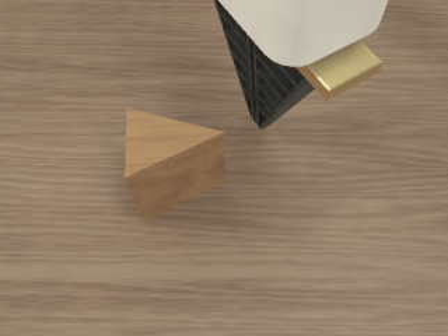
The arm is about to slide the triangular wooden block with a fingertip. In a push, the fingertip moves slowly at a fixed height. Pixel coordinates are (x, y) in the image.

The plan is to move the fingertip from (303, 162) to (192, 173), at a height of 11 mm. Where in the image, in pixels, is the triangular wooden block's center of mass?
(164, 164)

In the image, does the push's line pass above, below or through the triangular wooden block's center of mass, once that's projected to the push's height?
Through it

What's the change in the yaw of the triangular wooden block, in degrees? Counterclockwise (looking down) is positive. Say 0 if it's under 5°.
0
